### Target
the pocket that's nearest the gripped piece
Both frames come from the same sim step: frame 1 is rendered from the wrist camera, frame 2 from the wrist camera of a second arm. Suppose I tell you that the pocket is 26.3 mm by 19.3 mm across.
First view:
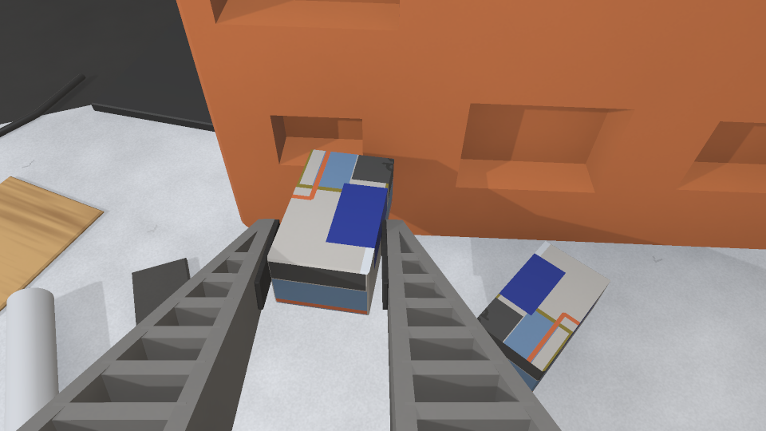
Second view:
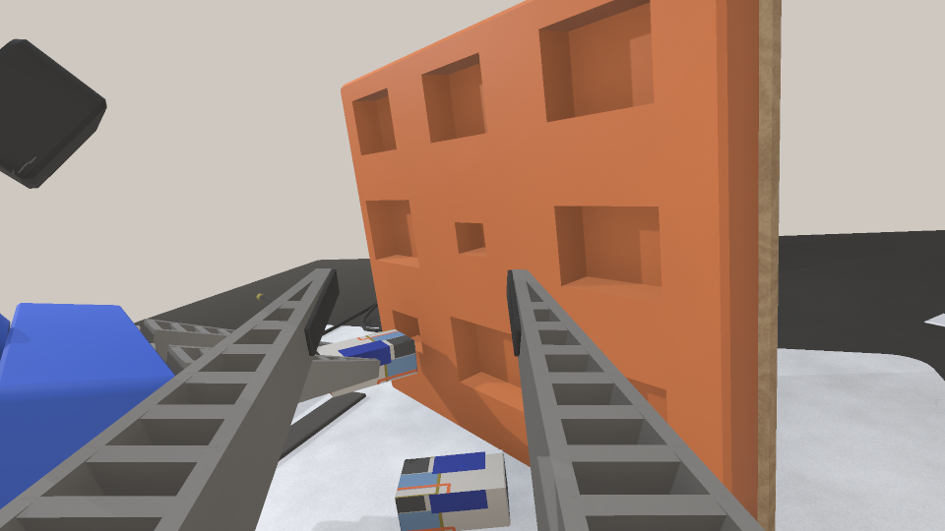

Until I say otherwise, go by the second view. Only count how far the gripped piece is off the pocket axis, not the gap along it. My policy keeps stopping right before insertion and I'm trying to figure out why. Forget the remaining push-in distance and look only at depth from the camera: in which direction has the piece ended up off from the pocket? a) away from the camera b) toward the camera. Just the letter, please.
b

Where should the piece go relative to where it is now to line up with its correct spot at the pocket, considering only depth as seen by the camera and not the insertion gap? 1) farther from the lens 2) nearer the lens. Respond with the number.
1

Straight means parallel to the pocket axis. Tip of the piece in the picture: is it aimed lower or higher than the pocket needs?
lower

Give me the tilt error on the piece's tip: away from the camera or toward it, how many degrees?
Toward the camera, 4°

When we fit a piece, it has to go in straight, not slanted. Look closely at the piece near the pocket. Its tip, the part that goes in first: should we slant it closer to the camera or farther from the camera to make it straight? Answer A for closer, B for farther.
B

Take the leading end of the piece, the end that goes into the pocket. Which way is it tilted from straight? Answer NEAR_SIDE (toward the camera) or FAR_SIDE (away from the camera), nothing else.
NEAR_SIDE

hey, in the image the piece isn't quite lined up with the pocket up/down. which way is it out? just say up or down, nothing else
down
